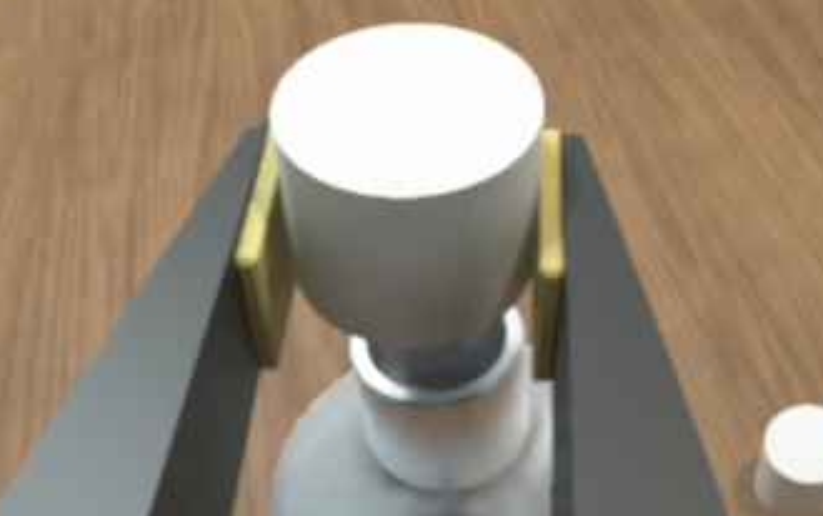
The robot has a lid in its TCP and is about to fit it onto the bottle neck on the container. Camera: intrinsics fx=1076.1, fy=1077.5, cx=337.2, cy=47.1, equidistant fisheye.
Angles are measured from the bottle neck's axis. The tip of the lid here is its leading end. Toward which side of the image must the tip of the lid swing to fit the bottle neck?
Right
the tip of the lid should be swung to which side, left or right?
right
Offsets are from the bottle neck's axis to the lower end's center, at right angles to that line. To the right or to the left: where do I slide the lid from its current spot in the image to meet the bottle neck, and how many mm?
To the right, 1.2 mm
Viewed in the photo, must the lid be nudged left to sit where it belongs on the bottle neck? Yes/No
No
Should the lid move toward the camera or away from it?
away
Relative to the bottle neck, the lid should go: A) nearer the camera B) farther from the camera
B
